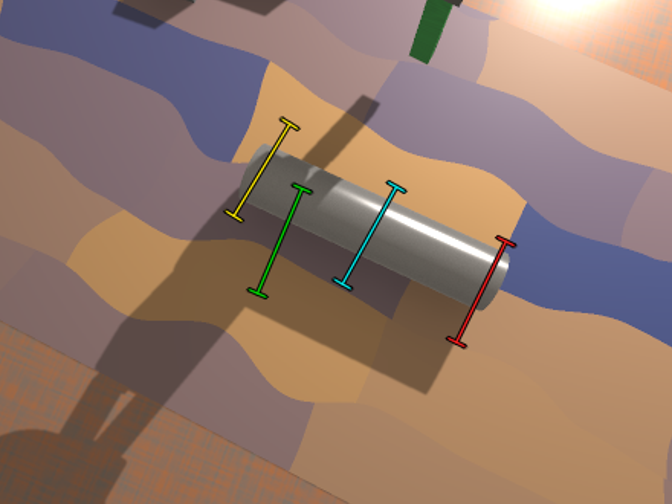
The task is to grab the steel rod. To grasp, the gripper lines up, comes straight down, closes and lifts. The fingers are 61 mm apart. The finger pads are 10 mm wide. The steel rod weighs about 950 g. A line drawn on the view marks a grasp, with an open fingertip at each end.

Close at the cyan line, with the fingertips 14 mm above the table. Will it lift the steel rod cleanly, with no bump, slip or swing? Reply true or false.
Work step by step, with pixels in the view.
Open fingertips: [342, 284] and [396, 186]
Way in: clear.
The fingers overlap it by 19 mm from their tips.
Width at the pads: 33 mm
Once gripped, the pads press on it head-on.
Weight: about 950 g
Center of mass: [370, 225], 2 mm horizontally from the middle of where it's gripped
The pads can hold that.
Answer: true
